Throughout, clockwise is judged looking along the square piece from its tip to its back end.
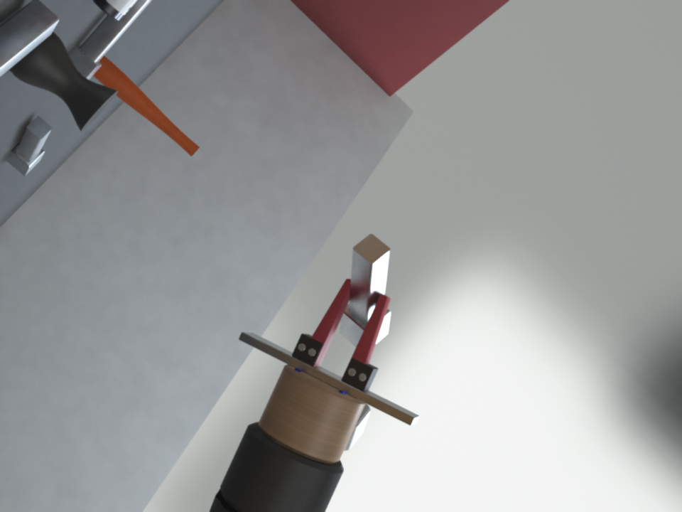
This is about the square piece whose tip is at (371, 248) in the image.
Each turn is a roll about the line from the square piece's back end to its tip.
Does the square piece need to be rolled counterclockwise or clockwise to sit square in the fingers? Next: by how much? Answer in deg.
counterclockwise, 17 degrees
